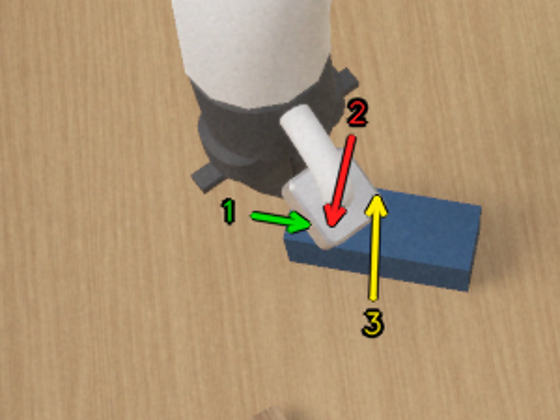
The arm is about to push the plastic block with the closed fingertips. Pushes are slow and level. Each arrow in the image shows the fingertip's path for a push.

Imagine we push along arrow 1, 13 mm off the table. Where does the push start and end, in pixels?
From (253, 215) to (306, 224)

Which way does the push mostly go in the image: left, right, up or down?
right

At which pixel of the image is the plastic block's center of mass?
(384, 234)

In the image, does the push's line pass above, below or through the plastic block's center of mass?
Through it

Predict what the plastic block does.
It slides along with almost no turn.
